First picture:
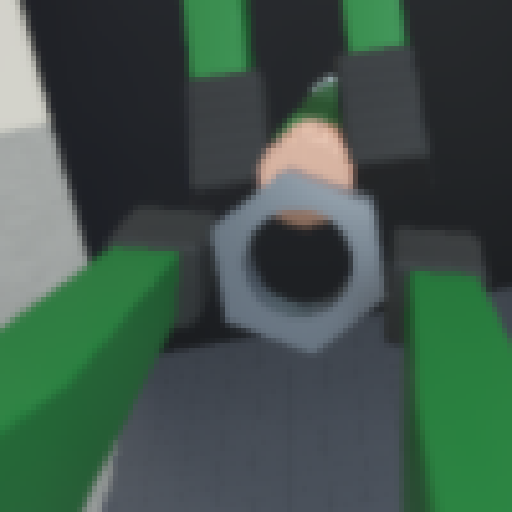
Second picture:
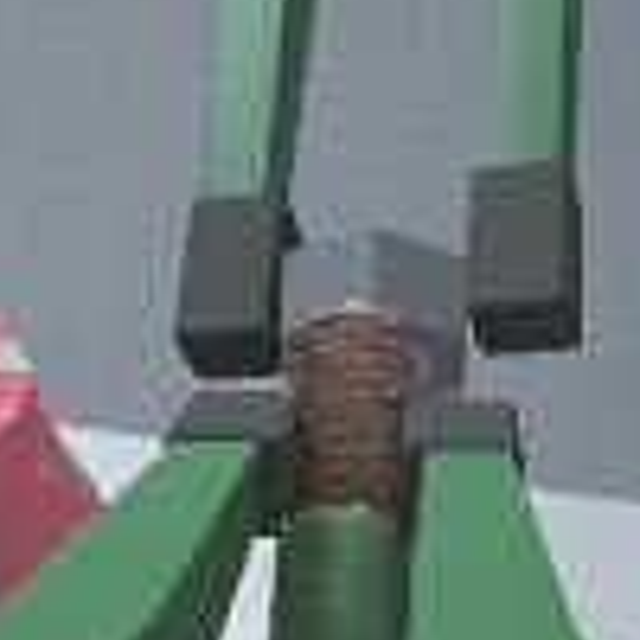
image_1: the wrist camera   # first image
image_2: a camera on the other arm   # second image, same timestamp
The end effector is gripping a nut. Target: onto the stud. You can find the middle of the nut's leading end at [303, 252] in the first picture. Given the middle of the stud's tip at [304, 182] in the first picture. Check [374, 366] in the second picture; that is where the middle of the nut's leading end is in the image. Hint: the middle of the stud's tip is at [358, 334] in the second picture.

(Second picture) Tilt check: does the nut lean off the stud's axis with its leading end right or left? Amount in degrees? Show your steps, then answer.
Leading end at [374, 366]
10 mm back along its center line: [378, 267]
If it were straight, that would be at [379, 270]
The difference has a component of 1.9 px left
At about 11.12 px/mm, that's 1.9 / 11.12 = 0.2 mm
Its back end leans asin(0.2 / 10) = 1° that way, so its leading end points right
Answer: right, 1 degree

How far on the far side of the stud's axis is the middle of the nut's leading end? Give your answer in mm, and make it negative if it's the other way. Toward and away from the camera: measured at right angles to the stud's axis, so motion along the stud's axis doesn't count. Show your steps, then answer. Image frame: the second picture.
Leading end at [374, 366], stud at [358, 334]
Gap along the axis ≈ 1.1 mm
Pushed straight on, it lands at [373, 377]
Its miss has a component of 42.2 px away from the camera
Scale that way ≈ 5.93 px/mm
Offset = 42.2 / 5.93 = 7.1 mm
Answer: 7.1
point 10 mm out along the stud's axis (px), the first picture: [297, 195]
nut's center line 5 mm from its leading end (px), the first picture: [300, 258]
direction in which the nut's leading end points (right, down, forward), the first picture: [0.02, -0.06, 1.00]
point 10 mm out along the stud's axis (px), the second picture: [364, 235]
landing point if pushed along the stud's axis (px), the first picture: [304, 250]
